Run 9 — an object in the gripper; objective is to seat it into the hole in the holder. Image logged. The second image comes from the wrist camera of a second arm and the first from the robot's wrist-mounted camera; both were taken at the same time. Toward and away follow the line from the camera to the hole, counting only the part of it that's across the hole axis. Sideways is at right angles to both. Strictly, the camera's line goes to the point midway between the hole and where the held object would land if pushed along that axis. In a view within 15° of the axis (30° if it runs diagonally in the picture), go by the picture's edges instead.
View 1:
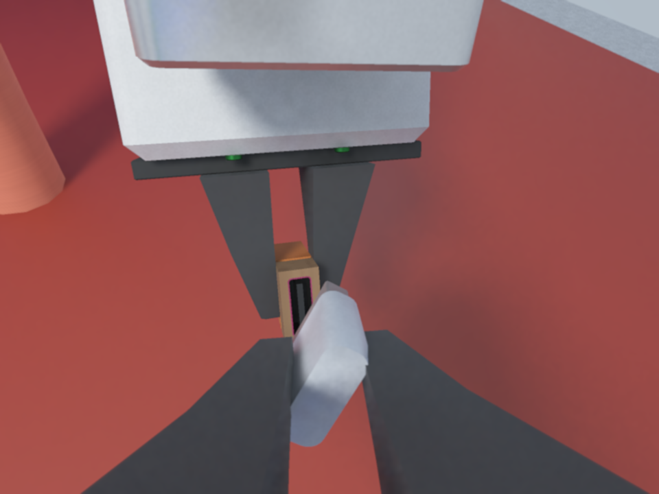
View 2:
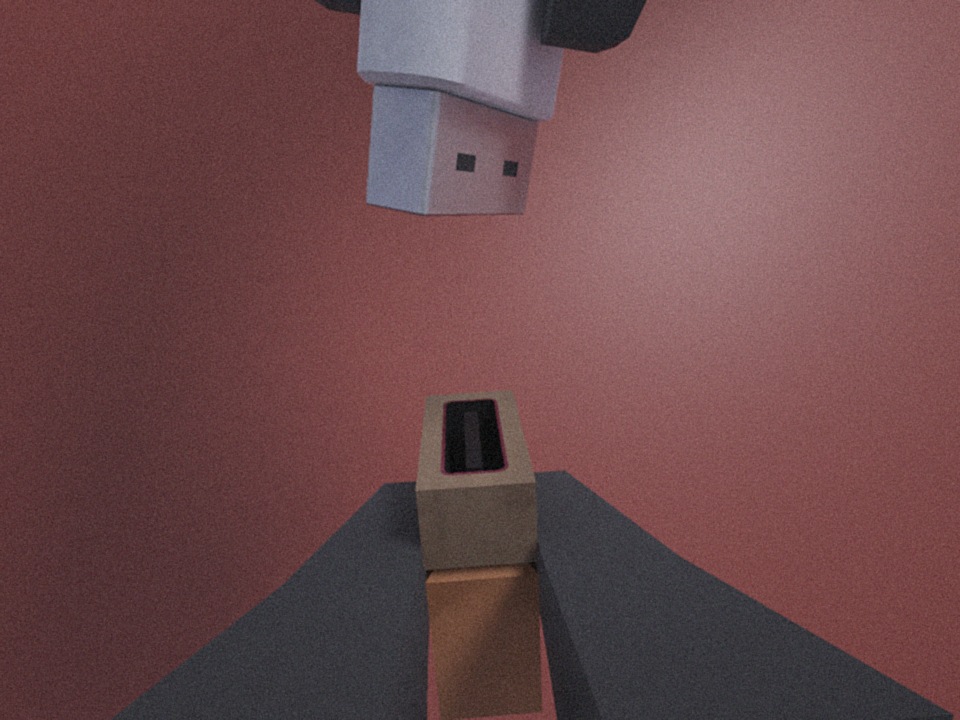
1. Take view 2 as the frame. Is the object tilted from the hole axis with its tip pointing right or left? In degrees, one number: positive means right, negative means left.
-11
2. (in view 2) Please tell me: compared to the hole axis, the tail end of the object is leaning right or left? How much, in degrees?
11° right
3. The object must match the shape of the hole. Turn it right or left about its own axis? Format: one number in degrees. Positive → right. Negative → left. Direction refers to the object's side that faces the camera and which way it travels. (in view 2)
32
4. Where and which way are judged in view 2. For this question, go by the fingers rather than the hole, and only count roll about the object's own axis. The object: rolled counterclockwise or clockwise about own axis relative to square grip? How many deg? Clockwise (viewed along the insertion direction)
32° clockwise
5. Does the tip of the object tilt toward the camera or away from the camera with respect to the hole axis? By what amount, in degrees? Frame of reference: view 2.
0°
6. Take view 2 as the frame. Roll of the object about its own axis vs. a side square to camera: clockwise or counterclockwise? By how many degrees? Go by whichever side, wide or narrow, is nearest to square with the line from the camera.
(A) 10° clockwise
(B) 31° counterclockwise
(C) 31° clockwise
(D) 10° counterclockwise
C
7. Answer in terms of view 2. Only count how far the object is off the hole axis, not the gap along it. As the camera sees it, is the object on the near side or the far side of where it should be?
the near side
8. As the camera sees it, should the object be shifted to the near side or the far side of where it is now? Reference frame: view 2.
the far side
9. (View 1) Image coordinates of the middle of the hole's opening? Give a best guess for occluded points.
[301, 306]
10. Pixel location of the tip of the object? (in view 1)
[319, 316]
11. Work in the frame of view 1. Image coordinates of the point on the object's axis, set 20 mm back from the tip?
[320, 357]
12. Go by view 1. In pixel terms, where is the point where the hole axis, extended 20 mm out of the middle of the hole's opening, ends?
[312, 333]
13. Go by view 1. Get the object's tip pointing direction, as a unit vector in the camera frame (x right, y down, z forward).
[-0.05, -0.28, 0.96]
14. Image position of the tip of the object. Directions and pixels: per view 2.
[454, 210]
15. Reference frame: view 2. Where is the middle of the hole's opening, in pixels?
[472, 432]
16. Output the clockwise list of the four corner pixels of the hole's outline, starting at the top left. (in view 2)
[446, 402], [493, 399], [505, 469], [444, 474]
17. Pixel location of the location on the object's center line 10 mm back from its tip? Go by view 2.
[466, 106]
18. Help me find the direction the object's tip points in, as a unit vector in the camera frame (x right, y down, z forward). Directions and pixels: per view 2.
[-0.13, 0.94, 0.32]
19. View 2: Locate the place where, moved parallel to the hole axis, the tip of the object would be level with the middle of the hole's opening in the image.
[472, 471]
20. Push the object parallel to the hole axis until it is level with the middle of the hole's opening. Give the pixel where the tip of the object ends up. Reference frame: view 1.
[300, 278]
